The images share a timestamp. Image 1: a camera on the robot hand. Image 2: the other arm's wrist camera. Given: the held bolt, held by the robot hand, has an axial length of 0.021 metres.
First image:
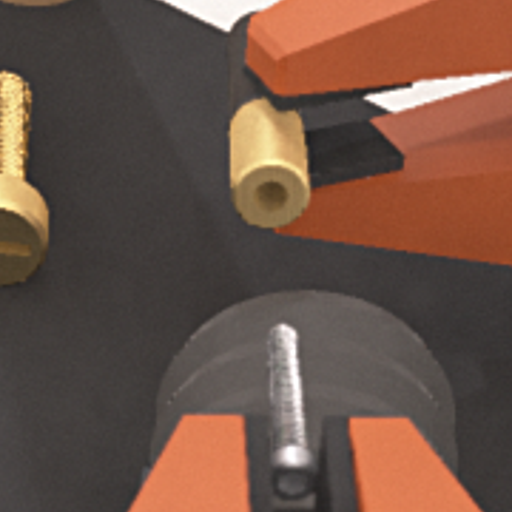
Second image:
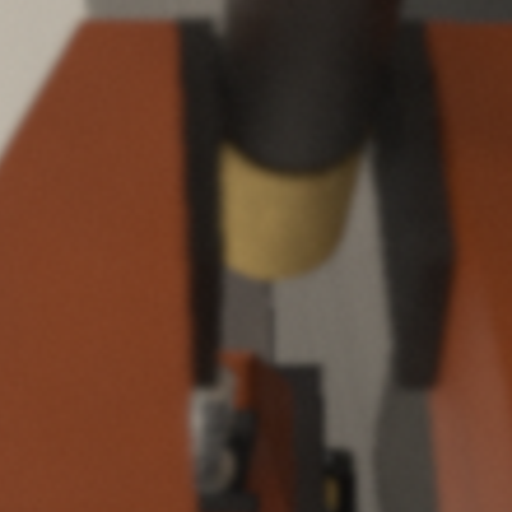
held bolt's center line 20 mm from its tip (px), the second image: [202, 469]
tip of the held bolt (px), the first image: [281, 337]
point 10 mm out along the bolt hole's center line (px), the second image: [262, 279]
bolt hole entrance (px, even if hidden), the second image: [274, 214]
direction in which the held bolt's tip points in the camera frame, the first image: [0.00, -0.71, 0.71]

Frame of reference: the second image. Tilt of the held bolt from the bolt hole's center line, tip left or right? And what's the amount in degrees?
0°
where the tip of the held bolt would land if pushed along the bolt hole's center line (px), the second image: [240, 212]
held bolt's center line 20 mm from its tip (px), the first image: [292, 474]
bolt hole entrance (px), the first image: [270, 196]
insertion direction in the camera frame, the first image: [0.00, -0.71, 0.71]
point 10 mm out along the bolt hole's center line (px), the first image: [274, 246]
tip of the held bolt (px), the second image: [215, 381]

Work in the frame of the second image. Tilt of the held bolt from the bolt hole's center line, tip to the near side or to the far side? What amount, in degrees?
0°
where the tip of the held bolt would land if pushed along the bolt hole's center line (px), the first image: [270, 180]

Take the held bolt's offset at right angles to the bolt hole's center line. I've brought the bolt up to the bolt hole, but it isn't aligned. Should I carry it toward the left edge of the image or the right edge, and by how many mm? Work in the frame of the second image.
The right edge, 2.0 mm
